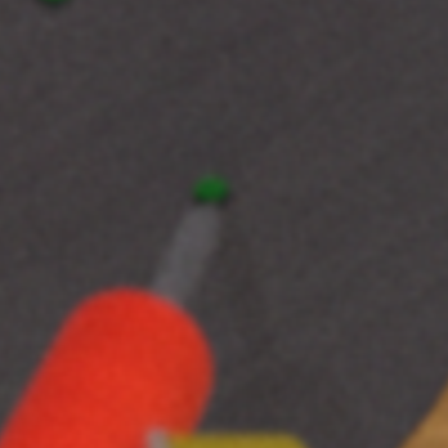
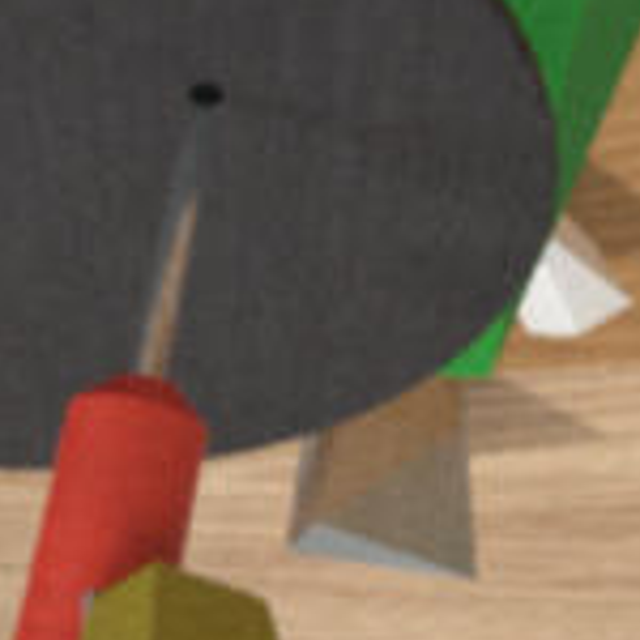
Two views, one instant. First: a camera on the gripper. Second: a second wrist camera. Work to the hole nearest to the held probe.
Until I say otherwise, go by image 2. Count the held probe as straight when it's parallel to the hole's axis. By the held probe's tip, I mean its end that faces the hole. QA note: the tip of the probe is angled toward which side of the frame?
Right

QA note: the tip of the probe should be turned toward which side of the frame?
Left

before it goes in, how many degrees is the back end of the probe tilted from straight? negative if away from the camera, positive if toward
-11°

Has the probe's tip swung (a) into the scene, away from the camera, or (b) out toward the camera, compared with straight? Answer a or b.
b
